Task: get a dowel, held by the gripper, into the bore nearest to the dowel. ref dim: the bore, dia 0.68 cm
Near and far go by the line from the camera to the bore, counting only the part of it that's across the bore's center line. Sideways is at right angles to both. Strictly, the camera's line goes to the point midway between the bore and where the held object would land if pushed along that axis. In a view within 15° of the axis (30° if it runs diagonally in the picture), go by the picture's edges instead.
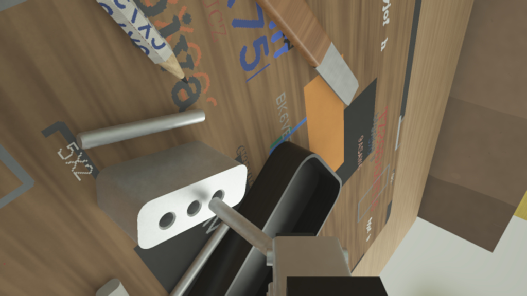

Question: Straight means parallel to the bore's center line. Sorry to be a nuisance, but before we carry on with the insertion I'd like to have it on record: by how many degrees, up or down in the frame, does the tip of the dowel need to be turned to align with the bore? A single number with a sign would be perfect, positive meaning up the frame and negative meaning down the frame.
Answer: -3°

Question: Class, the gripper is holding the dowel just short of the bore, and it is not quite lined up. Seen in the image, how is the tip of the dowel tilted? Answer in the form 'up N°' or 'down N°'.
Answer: up 3°

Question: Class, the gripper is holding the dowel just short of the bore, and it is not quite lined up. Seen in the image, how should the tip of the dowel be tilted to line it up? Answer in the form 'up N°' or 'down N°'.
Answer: down 3°

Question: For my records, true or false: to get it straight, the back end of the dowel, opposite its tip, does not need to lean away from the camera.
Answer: False

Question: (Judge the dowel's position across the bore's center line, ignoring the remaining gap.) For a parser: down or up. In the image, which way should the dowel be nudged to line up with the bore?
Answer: up

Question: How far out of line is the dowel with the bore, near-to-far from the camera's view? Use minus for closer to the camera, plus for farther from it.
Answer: -3.3 mm
